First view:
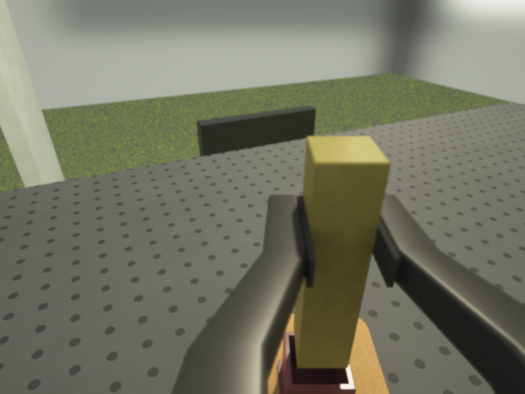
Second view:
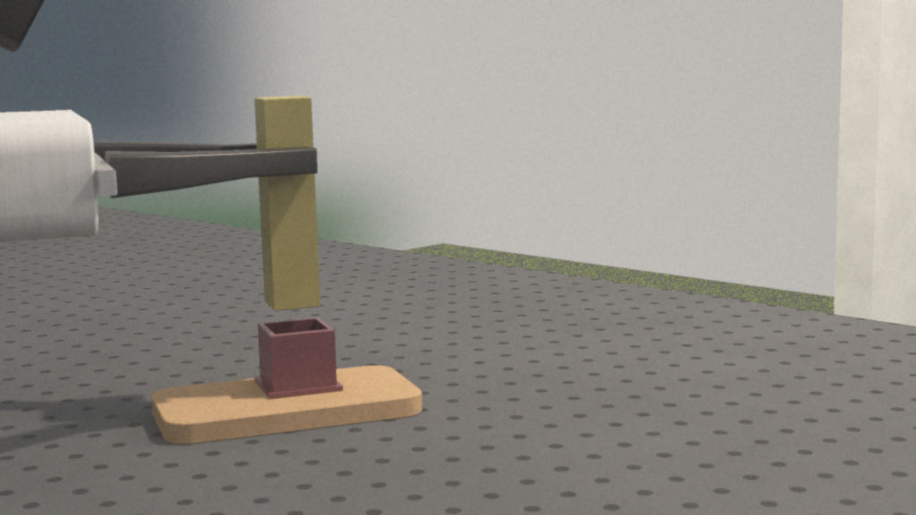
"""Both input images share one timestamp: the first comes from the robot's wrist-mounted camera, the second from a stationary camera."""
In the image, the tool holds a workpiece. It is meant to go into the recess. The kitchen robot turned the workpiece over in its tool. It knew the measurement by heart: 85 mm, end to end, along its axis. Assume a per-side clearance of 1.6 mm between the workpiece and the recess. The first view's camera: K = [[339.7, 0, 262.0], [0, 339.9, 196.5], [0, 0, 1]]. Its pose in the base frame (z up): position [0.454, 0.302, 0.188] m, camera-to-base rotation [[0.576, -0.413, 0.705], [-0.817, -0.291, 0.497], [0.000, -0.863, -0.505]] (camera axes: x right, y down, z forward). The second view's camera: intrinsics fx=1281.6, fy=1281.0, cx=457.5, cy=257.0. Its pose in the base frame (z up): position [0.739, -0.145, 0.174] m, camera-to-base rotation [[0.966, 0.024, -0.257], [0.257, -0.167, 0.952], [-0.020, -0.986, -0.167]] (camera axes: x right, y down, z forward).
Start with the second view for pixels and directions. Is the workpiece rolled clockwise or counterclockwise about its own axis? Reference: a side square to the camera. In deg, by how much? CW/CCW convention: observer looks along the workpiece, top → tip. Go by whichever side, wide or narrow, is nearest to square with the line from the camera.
Counterclockwise, 12°
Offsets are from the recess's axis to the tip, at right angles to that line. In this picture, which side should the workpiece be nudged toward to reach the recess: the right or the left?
It should be nudged toward the right.
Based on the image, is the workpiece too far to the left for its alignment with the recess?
Yes
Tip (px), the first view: (319, 346)
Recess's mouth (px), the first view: (317, 358)
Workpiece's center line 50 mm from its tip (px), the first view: (332, 247)
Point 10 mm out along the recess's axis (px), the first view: (319, 342)
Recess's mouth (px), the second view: (295, 326)
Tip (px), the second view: (292, 304)
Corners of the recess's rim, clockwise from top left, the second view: (263, 323), (315, 318), (328, 329), (274, 334)
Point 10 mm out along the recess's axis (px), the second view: (294, 302)
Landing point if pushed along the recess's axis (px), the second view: (293, 326)
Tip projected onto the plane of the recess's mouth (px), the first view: (317, 360)
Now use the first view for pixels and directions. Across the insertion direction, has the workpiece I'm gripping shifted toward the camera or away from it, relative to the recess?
It has shifted toward the camera.
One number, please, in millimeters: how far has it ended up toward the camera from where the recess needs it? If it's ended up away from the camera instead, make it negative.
+1.0 mm
